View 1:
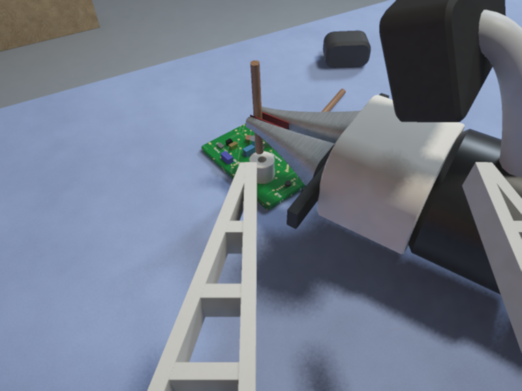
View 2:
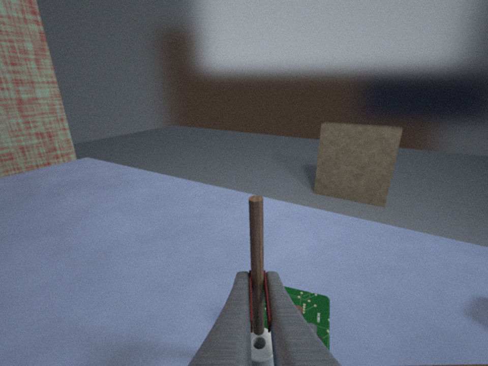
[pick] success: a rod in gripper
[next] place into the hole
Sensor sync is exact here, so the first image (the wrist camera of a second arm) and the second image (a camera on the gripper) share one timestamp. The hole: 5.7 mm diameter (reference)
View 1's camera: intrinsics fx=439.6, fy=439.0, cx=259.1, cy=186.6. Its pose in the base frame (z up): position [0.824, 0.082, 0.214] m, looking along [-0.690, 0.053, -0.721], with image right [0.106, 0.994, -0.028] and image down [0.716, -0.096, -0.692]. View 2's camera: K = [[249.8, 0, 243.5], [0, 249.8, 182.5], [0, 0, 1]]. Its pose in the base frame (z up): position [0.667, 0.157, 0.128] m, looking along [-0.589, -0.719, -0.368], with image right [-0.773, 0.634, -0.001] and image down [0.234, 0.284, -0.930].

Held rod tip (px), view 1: x=259, y=151
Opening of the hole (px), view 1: x=261, y=159
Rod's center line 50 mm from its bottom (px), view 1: x=256, y=87
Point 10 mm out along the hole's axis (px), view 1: x=261, y=147
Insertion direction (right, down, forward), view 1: [0.03, 0.69, 0.72]
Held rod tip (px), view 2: x=258, y=329
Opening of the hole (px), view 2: x=258, y=342
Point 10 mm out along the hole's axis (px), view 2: x=259, y=326
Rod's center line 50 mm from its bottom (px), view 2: x=256, y=235
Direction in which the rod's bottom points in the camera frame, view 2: [0.04, 0.93, 0.38]
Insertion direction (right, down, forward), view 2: [0.00, 0.93, 0.37]
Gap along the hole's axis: 6.1 mm
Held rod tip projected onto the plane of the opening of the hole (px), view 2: x=258, y=339
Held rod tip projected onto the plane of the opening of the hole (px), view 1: x=259, y=158
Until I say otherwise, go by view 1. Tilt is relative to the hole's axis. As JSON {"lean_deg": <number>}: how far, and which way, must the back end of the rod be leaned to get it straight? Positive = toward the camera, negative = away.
{"lean_deg": -2.0}
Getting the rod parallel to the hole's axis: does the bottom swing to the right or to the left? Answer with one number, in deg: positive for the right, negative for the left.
-0.6
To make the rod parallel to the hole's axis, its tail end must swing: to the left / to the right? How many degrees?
Right, 0.6 deg
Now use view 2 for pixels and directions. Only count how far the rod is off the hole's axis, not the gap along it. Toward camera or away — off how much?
1.4 mm away from the camera.
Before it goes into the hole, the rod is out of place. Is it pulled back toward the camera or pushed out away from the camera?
Pushed out
